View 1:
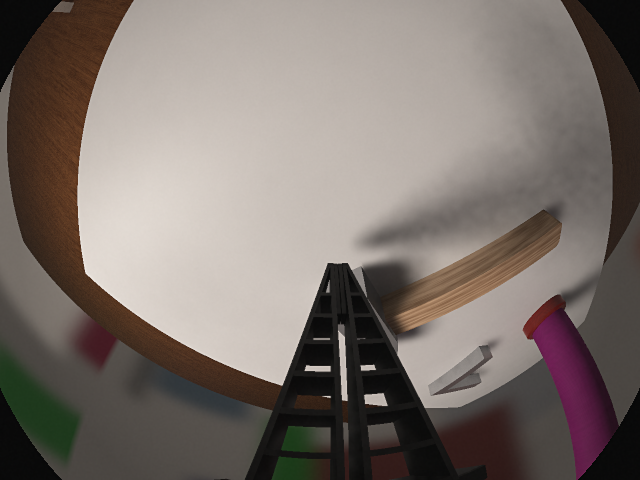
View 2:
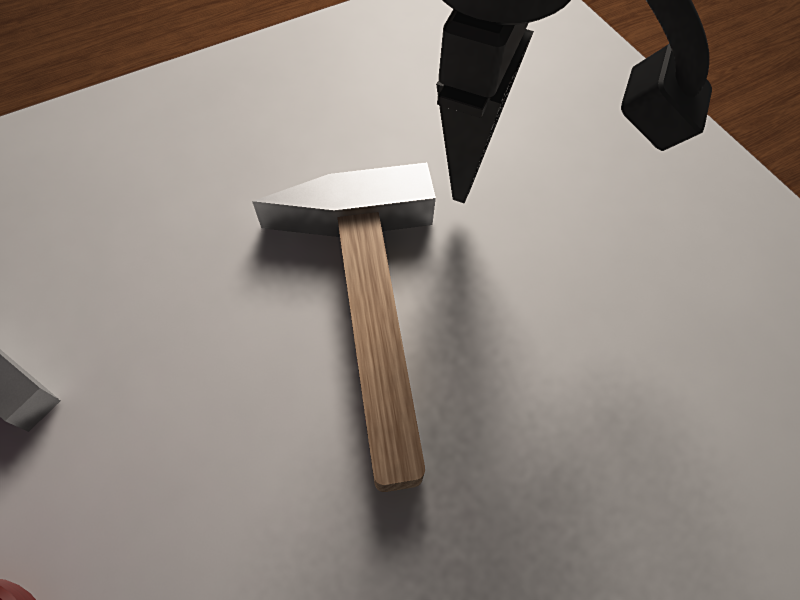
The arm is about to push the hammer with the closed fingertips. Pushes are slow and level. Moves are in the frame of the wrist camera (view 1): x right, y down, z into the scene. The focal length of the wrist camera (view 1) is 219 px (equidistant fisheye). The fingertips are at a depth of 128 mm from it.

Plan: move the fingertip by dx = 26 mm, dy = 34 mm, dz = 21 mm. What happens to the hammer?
It slides along with almost no turn.

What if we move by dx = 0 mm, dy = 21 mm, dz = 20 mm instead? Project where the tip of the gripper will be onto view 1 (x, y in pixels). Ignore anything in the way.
(334, 294)

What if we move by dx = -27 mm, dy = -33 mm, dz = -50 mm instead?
(273, 196)
